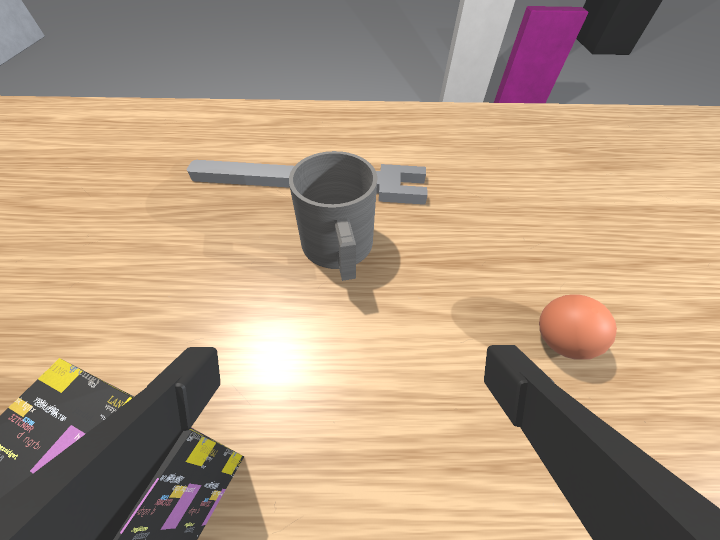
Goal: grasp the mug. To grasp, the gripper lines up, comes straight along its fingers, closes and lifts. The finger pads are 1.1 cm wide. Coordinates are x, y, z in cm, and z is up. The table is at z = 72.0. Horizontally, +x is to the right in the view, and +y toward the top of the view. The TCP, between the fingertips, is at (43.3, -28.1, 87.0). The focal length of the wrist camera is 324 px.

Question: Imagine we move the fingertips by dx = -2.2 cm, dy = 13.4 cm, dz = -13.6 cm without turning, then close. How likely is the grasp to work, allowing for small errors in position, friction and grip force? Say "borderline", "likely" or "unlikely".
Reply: likely

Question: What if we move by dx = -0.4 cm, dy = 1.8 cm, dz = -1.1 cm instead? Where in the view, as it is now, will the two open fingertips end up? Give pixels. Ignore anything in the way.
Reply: (230, 328) and (452, 327)

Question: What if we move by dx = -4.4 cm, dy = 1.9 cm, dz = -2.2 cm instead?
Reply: (138, 339) and (347, 337)

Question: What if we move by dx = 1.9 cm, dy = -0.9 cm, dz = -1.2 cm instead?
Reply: (283, 406) and (535, 404)

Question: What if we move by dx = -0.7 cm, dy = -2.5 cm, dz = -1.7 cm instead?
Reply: (194, 467) and (463, 463)
